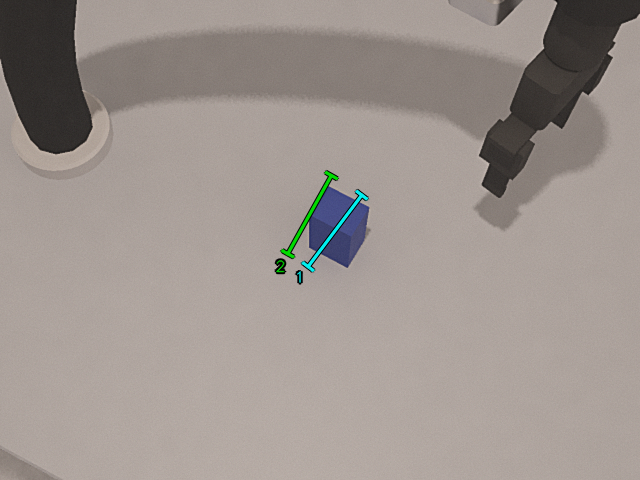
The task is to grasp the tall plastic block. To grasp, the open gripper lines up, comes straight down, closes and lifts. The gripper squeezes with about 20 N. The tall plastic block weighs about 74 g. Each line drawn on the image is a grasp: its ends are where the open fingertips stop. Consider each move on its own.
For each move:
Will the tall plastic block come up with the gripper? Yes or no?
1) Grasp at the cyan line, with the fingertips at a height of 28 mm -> Yes
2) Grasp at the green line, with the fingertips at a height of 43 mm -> Yes
